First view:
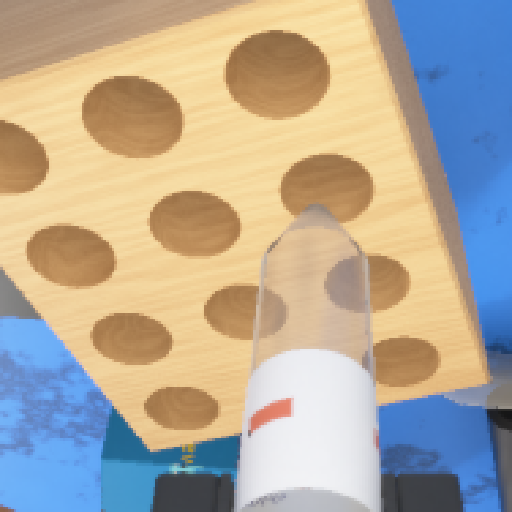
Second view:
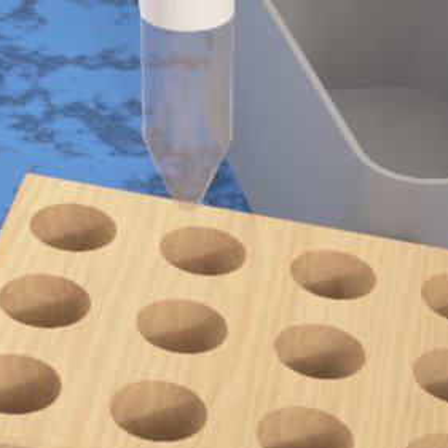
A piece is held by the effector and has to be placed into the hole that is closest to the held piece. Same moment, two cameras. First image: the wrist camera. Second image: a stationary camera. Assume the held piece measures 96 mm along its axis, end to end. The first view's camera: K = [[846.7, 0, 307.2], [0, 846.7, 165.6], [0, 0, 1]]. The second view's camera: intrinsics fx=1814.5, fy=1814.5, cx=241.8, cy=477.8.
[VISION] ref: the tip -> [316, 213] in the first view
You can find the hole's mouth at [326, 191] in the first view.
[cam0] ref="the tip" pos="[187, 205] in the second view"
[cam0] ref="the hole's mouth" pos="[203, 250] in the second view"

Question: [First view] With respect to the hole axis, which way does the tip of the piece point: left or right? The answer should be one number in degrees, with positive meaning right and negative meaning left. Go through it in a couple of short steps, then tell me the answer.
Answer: Tip at [316, 213]
50 mm back along its center line: [310, 409]
If it were straight, that would be at [319, 431]
The difference has a component of 7.9 px left
At about 6.58 px/mm, that's 7.9 / 6.58 = 1.2 mm
Its tail end leans asin(1.2 / 50) = 1° that way, so its tip points right
Answer: 1
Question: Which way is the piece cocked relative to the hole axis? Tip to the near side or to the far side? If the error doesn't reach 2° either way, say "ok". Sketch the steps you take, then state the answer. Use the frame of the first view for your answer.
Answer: If it were straight, the piece would be seen about 42° from end-on
It's seen about 36° from end-on
Its tail end leans 42 - 36 = 6° to the near side, so its tip points to the far side
Answer: far side
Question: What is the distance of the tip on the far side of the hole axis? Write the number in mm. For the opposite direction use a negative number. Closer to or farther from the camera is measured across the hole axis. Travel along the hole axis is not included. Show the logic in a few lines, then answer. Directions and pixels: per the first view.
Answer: The first view: tip at [316, 213], hole at [326, 191]
The second view: tip at [187, 205], hole at [203, 250]
Let g be the gap along the axis, d the offset away from the first view's camera, and s the offset to the right in the first view
s ≈ -2.3 mm
In the first view it looks 4.4 mm out along the axis: 0.65 g + 0.76 d + 0.01 s = 4.4
In the second view it looks 9.5 mm out along the axis: 0.84 g - 0.2 d + 0.51 s = 9.5
Solving: g = 11.7 mm, d = -4.2 mm
Answer: -4.2
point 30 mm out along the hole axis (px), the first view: [330, 296]
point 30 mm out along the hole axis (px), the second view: [218, 137]
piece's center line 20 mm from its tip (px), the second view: [187, 126]
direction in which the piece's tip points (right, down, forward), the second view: [-0.02, 0.77, 0.63]
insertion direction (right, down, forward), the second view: [-0.12, 0.75, 0.65]
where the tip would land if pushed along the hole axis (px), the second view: [182, 249]
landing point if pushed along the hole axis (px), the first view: [315, 175]
